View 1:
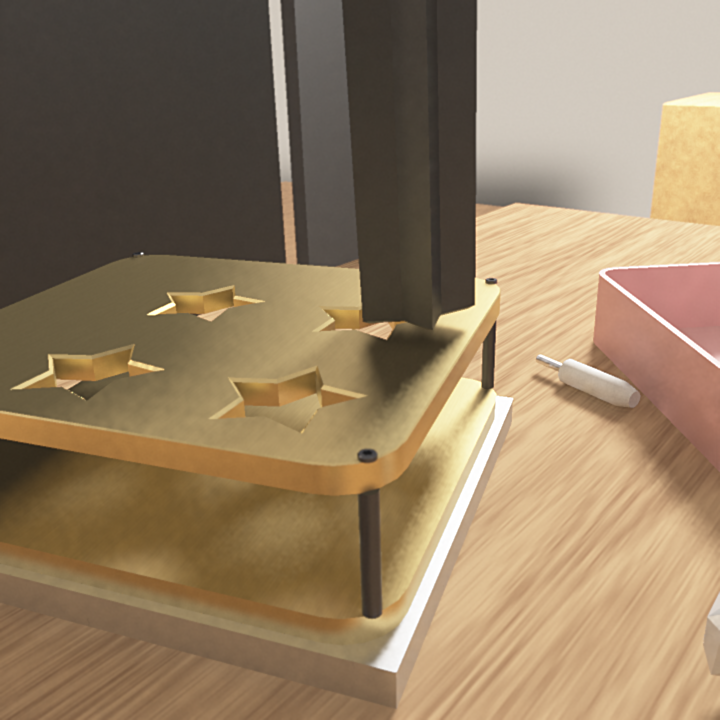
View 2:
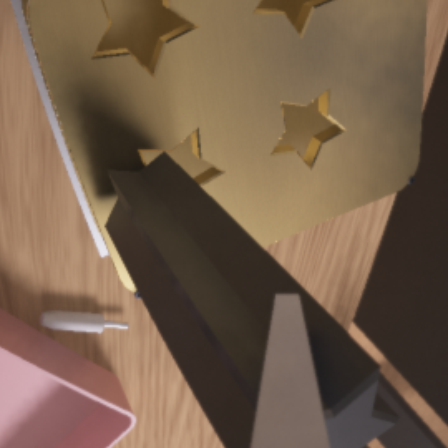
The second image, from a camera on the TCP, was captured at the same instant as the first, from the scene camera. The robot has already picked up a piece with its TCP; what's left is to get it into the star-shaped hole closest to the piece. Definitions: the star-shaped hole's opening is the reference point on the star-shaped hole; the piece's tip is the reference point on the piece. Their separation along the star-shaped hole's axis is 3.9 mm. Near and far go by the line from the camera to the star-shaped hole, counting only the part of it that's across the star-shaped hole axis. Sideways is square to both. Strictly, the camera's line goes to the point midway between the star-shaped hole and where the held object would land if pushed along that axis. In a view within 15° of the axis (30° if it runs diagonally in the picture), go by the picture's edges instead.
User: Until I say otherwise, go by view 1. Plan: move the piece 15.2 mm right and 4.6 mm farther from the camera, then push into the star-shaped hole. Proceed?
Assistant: Not yet. That move goes the wrong way. Swing the piece's rear end 4° farther from the camera, pivoting on its tip. Twist it 3° counterclockwise, as seen from its rear end. Move the piece 15.2 mm left and 4.6 mm farther from the camera. Then guide it straight in.
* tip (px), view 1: (414, 310)
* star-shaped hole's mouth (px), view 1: (367, 317)
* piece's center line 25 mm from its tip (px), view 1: (412, 234)
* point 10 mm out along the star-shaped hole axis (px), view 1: (366, 288)
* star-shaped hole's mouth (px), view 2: (177, 175)
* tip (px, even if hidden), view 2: (144, 195)
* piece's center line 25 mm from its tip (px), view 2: (163, 221)
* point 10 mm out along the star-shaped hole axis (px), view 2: (186, 185)
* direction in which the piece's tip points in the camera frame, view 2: [-0.50, -0.55, 0.67]
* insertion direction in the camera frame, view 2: [-0.50, -0.61, 0.62]
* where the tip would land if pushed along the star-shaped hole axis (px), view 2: (141, 191)
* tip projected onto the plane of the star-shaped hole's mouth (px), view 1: (414, 321)
